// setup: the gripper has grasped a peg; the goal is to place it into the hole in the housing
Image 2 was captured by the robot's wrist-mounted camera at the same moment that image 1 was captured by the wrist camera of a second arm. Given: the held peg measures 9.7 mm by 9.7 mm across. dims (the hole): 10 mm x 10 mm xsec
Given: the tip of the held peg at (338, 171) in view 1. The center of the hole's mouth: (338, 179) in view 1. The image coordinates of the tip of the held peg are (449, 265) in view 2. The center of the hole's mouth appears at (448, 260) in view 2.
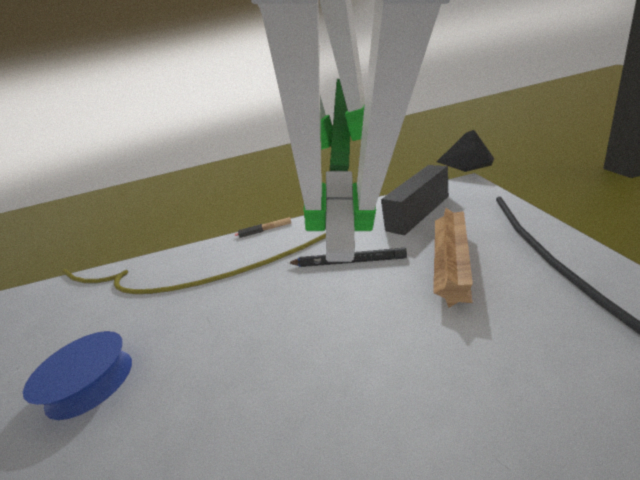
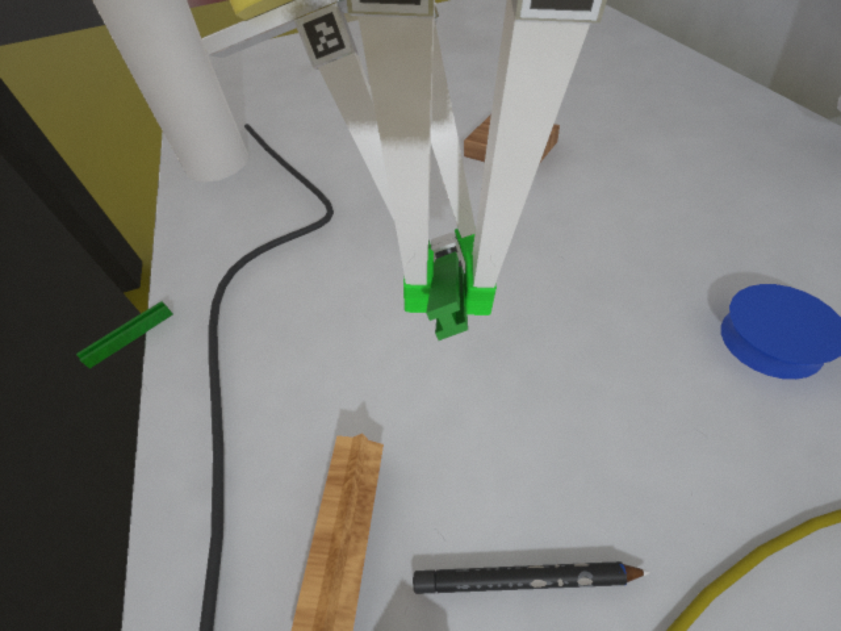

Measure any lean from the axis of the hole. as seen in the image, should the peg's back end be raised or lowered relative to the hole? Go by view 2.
it should be raised.
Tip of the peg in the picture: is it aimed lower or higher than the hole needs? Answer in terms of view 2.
higher
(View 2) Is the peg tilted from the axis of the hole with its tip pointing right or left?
Right
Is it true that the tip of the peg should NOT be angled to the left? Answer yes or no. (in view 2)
no
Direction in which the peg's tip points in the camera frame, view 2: [0.05, -0.36, 0.93]
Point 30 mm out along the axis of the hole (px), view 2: (451, 273)
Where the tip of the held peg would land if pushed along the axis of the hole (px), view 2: (449, 263)
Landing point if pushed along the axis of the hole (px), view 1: (339, 181)
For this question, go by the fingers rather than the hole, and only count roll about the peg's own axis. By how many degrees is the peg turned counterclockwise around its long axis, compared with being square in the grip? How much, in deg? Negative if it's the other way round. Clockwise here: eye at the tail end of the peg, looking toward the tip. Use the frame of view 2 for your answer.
25
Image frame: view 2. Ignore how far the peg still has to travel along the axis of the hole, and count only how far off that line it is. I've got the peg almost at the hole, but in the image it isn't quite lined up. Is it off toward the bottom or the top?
bottom
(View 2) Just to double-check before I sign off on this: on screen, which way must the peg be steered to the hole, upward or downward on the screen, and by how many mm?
Upward, 1 mm
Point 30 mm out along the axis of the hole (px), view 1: (337, 134)
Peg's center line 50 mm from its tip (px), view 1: (342, 105)
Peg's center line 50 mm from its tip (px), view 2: (448, 302)
